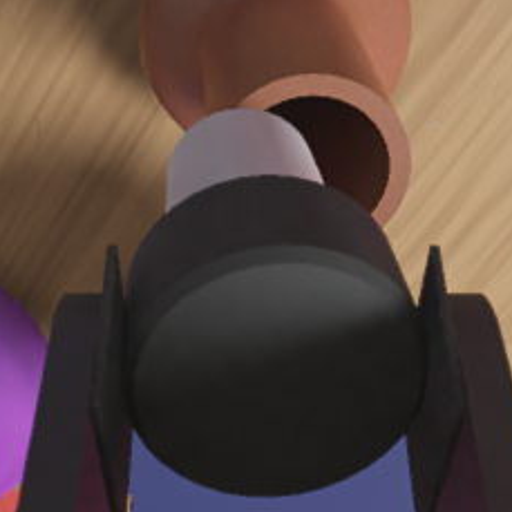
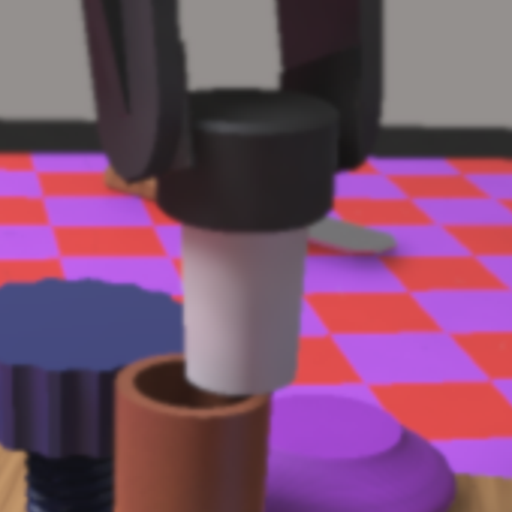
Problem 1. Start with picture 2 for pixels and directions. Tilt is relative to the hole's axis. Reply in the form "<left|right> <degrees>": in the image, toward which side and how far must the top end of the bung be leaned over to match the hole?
right 2
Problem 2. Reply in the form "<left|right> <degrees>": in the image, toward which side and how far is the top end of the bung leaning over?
left 2
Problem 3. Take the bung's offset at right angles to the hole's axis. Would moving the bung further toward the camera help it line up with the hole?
Yes
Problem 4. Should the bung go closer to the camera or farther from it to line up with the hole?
Closer
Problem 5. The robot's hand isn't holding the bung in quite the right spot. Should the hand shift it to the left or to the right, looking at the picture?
It should shift it to the left.
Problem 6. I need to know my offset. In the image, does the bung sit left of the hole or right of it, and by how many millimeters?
Right of it, 6.9 mm
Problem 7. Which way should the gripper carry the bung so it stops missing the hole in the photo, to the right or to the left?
It should carry it to the left.
